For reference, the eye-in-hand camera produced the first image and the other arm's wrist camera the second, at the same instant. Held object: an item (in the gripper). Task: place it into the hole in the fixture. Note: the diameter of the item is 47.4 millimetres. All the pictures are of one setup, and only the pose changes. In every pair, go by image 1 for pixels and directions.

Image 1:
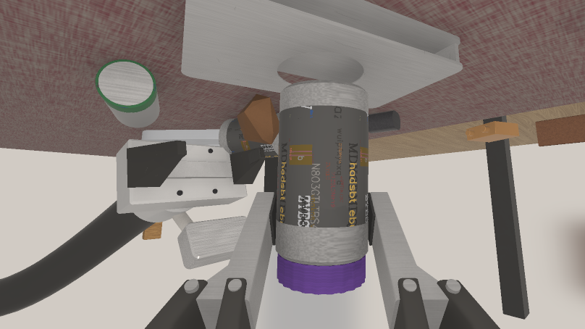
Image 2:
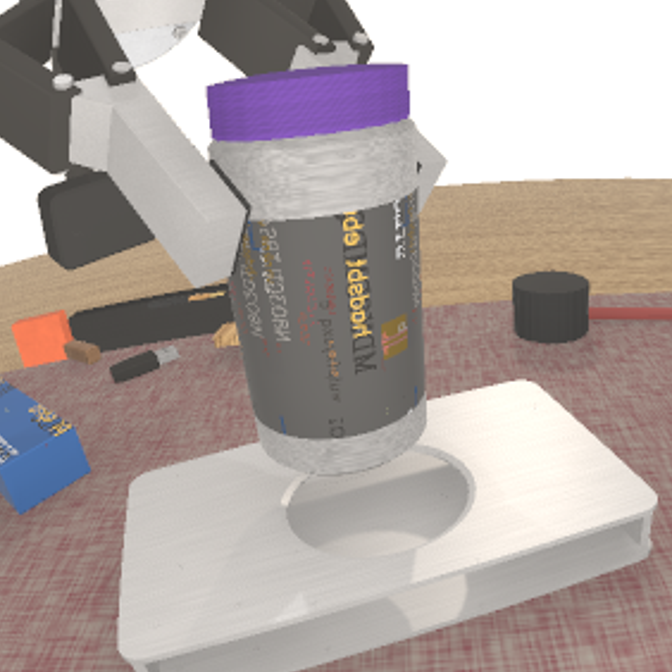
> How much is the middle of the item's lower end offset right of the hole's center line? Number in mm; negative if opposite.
2.2
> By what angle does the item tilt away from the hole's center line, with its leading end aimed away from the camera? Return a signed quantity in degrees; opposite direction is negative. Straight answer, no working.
-5
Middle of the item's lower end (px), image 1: (324, 92)
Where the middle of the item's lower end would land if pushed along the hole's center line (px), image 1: (324, 65)

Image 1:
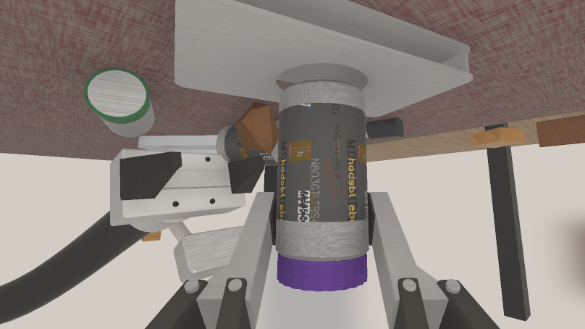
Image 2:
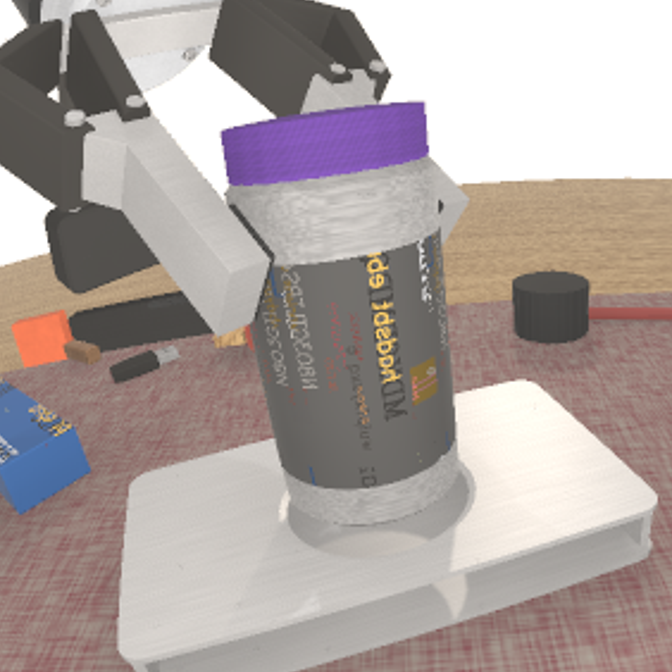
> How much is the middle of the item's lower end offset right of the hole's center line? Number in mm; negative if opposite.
0.1
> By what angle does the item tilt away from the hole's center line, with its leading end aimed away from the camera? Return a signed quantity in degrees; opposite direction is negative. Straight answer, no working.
0
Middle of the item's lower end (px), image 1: (322, 95)
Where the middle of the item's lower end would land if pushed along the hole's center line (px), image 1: (322, 85)

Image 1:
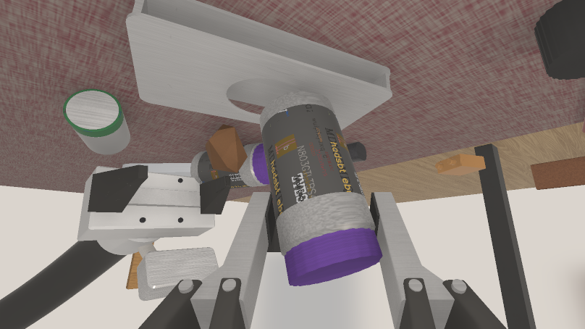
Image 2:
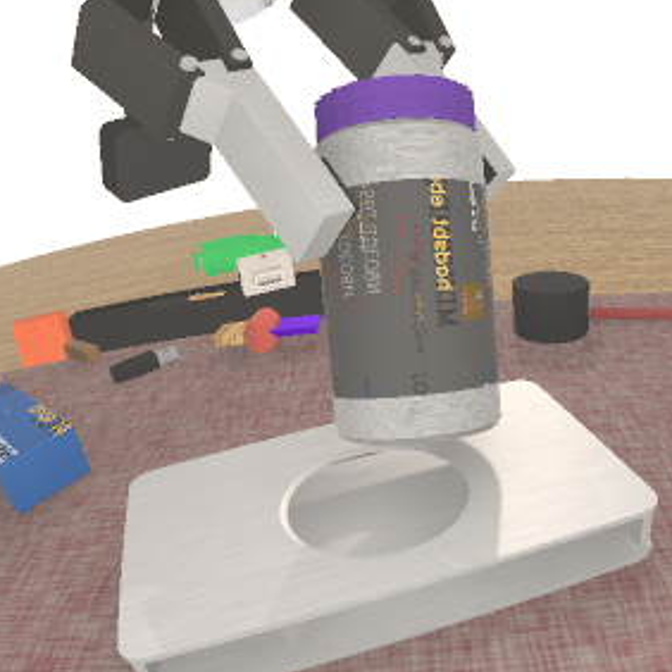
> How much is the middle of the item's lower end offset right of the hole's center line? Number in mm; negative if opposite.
19.5
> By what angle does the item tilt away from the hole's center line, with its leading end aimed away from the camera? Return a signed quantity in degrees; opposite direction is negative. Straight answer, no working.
16
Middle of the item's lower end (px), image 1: (296, 115)
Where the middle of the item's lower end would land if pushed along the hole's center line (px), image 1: (297, 100)

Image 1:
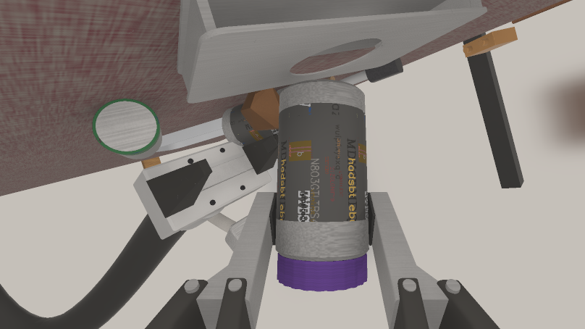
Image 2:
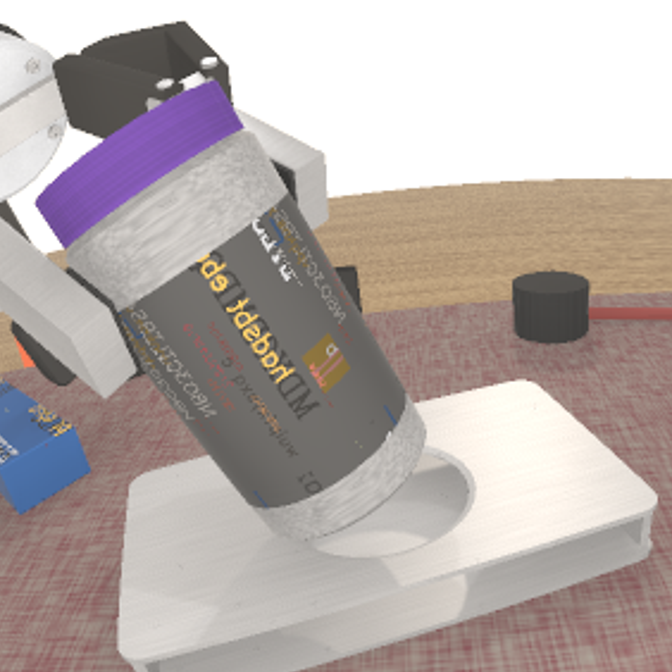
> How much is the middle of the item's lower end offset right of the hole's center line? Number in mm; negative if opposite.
-12.6
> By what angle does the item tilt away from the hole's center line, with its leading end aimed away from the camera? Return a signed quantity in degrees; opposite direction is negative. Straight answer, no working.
15
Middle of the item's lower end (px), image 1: (322, 95)
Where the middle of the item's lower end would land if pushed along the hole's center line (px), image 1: (314, 68)

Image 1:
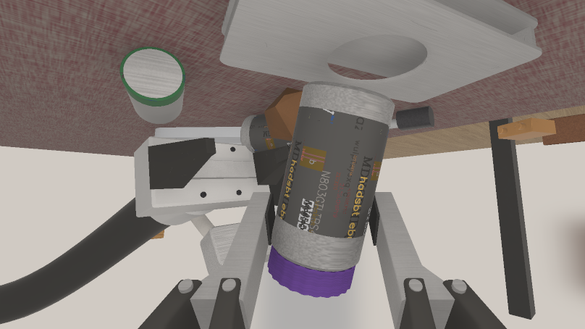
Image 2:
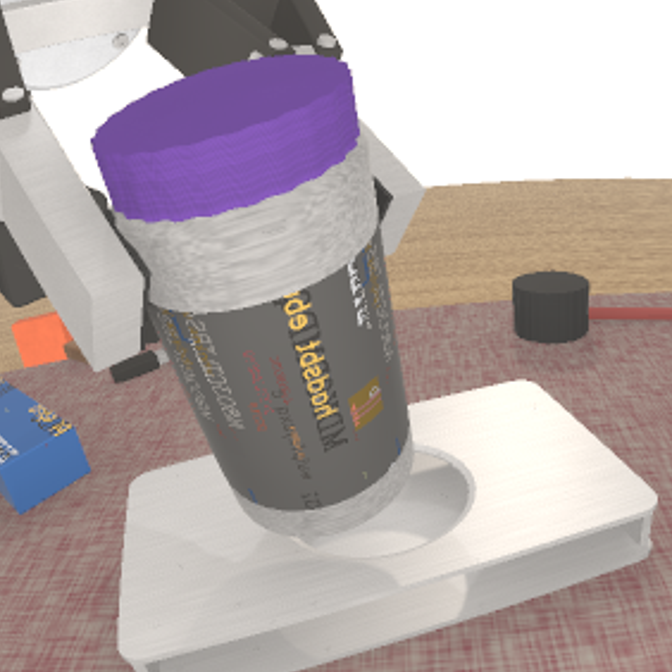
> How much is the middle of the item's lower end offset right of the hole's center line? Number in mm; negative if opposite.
-14.0
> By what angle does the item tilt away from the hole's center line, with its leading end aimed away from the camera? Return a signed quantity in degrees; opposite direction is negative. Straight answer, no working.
-10
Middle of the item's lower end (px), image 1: (349, 93)
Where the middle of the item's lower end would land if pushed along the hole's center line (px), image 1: (348, 62)
